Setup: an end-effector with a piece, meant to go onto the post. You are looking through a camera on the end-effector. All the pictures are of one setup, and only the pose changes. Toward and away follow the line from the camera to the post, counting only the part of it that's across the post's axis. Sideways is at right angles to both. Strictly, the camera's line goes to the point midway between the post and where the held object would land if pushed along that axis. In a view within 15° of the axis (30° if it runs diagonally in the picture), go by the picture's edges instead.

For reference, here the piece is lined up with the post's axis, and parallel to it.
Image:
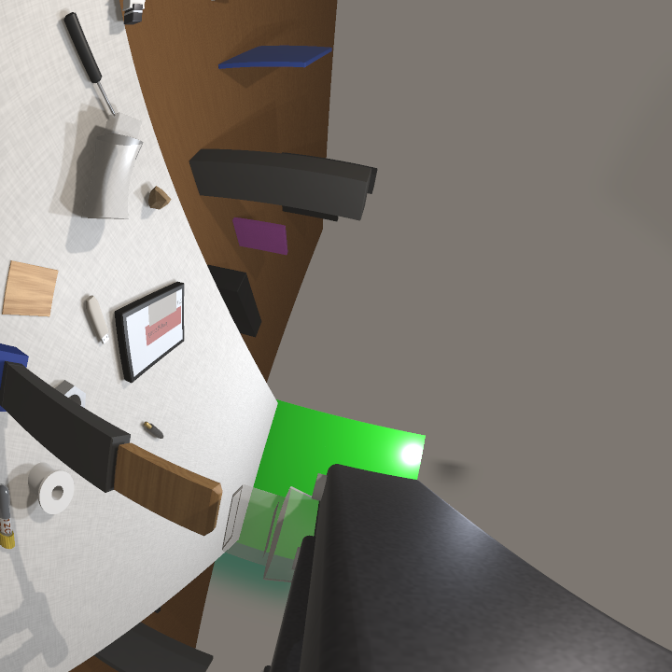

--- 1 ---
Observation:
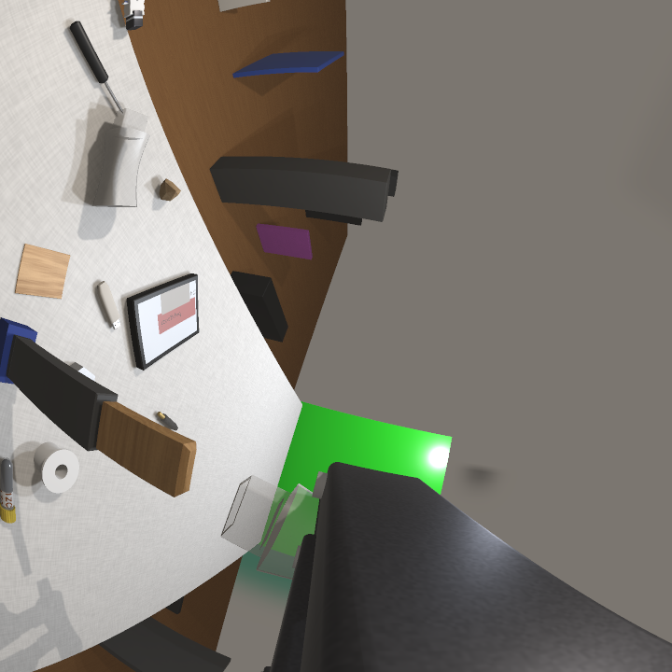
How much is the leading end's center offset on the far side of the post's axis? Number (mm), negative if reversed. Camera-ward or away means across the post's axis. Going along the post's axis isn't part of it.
13.6

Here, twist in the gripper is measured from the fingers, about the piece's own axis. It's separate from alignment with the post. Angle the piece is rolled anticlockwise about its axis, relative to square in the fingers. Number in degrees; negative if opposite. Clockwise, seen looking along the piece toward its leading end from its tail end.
0

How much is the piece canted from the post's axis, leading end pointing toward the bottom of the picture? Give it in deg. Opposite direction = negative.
-6
